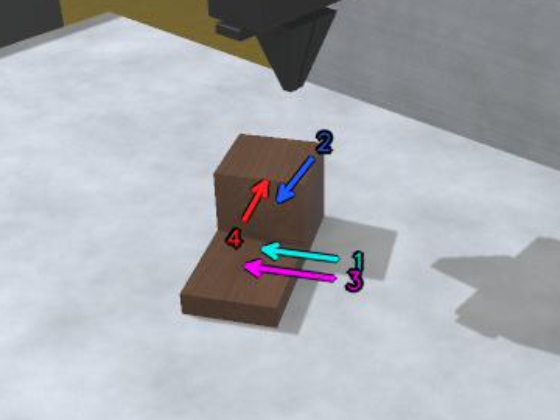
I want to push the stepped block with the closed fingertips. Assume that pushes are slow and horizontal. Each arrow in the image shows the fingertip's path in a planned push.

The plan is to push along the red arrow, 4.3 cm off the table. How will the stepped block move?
It slides along with almost no turn.
